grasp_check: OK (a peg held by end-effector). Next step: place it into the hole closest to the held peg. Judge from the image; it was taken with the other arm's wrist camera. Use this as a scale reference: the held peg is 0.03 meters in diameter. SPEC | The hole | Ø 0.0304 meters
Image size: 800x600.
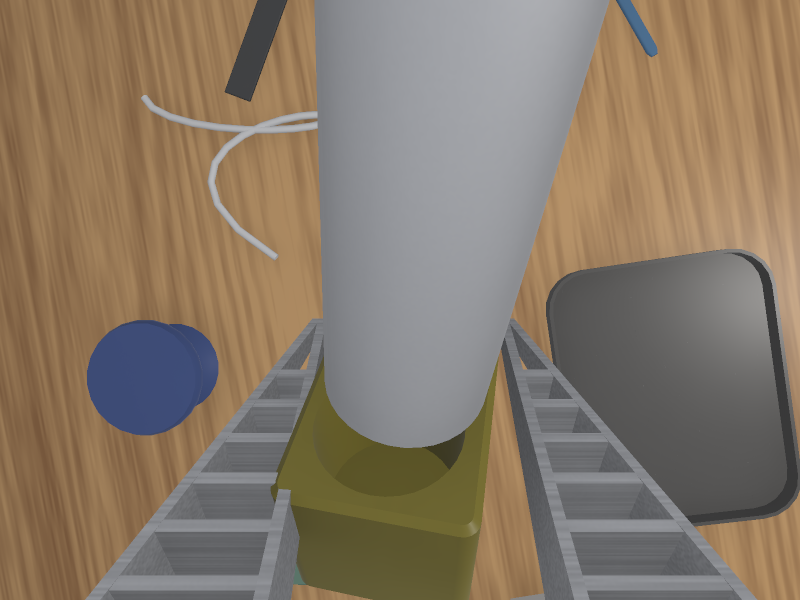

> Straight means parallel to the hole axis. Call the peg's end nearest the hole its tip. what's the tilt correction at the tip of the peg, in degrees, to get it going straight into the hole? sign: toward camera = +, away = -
+2°

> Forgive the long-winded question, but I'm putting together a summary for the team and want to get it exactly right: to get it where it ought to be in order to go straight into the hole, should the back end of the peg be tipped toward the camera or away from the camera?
Away

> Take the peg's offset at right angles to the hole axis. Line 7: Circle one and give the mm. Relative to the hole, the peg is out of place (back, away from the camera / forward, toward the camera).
Back, away from the camera, 1.6 mm

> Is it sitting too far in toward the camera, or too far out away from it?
Too far out away from it

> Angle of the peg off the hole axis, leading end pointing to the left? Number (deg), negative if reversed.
6

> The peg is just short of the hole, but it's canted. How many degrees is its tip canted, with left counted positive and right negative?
+6°

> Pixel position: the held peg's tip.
(406, 375)

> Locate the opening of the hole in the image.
(389, 425)

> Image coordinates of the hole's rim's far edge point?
(387, 366)

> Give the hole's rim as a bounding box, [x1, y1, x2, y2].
[312, 366, 465, 496]

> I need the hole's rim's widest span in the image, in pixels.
153

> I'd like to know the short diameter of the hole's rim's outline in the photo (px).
129

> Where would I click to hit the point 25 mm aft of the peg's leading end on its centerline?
(419, 276)

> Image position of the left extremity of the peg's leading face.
(324, 374)

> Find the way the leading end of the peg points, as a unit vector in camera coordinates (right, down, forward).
[-0.08, 0.72, 0.69]

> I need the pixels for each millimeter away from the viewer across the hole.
4.2

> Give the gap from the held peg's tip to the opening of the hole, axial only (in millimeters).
13.1

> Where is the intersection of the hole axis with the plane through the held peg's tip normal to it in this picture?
(386, 383)

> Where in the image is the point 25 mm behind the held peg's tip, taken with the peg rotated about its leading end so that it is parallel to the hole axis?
(403, 272)

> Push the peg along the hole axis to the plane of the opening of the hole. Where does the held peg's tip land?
(407, 417)
